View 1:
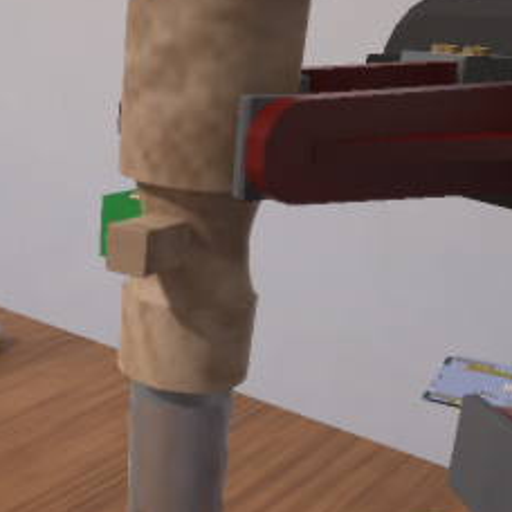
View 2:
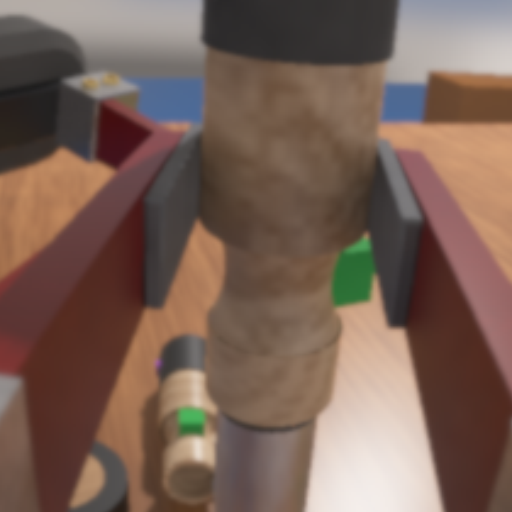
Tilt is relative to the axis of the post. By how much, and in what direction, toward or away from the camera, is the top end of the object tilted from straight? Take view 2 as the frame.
3° toward the camera
